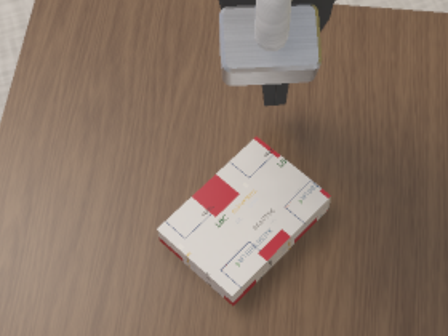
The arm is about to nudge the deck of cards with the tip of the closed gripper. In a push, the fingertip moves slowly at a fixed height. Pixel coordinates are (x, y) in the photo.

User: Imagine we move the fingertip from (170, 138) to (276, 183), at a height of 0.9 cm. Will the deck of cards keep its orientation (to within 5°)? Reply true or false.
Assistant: false
